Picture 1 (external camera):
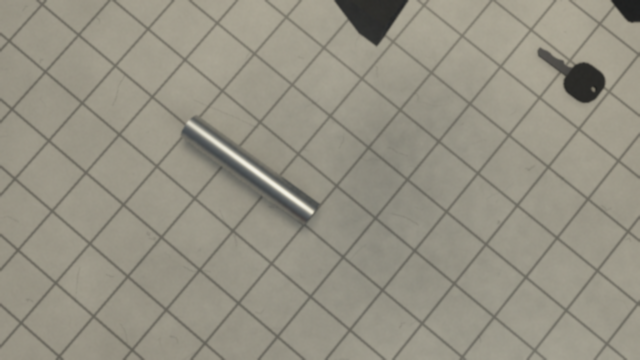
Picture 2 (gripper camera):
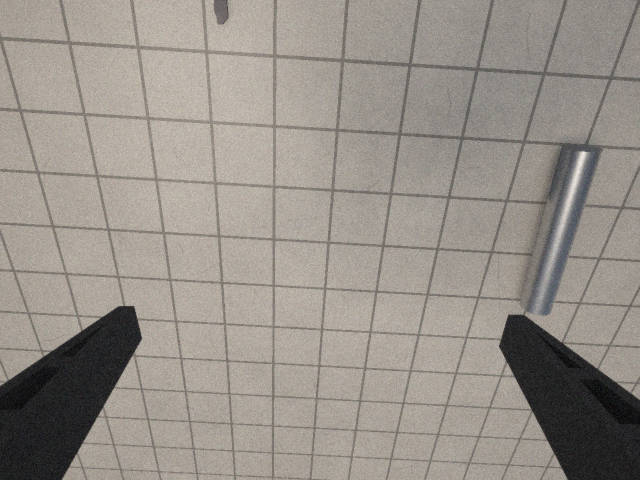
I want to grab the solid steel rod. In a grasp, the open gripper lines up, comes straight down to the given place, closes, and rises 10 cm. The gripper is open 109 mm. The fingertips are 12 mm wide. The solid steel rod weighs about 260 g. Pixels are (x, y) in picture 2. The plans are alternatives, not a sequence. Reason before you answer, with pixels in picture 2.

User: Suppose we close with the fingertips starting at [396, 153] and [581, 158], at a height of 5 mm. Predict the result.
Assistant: Way in: a finger hits the solid steel rod at [592, 174].
Answer: A finger hits the solid steel rod on the way in.

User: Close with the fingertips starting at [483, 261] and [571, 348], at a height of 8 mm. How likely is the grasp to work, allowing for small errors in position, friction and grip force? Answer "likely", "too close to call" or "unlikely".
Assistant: Way in: clear.
The fingers overlap it by 12 mm from their tips.
They meet a corner or a slope.
That's too steep for friction to hold.
Answer: unlikely

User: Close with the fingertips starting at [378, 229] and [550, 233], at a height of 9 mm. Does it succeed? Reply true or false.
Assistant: Way in: a finger hits the solid steel rod at [563, 249].
Answer: false
